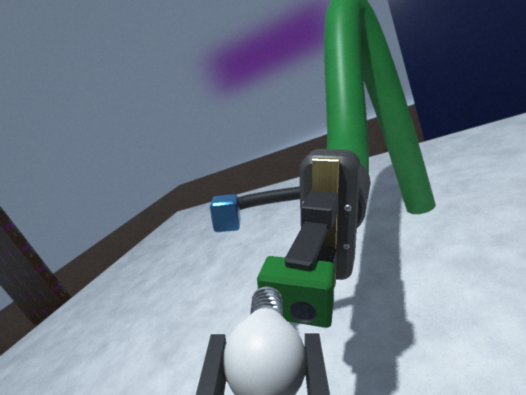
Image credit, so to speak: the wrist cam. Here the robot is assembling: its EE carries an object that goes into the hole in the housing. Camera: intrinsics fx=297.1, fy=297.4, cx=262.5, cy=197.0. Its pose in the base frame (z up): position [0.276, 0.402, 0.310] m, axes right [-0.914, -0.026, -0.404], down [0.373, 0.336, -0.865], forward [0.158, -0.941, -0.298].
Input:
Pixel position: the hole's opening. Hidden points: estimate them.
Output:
(303, 312)

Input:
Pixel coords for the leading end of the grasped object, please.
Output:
(267, 298)

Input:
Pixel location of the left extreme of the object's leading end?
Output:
(252, 295)

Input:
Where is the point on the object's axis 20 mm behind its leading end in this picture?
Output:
(265, 333)

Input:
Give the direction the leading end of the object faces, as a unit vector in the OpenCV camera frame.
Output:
[0.04, -0.37, 0.93]

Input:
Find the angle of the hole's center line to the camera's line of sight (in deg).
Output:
45

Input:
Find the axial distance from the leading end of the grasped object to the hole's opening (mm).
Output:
22

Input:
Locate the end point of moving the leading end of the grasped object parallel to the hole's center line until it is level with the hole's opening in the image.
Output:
(278, 269)

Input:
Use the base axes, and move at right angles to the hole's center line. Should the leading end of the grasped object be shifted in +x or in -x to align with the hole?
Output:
-x

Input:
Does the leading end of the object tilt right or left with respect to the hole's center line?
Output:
Left

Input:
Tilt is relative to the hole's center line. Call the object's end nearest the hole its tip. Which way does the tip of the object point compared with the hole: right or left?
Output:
Left

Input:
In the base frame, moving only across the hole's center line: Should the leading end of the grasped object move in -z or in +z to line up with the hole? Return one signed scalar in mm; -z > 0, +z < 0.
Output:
29

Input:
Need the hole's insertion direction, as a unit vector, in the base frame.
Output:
[-0.26, -0.97, -0.04]

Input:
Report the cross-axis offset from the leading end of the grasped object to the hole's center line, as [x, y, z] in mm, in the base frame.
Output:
[-2.6, 1.9, -28.7]

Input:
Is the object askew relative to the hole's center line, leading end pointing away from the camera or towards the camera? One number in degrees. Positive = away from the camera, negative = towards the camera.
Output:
5

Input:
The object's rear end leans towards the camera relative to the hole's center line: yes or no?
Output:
Yes

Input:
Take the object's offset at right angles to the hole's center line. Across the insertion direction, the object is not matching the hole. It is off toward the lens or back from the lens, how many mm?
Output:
Toward the lens, 22 mm.

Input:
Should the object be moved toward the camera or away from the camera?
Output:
away from the camera
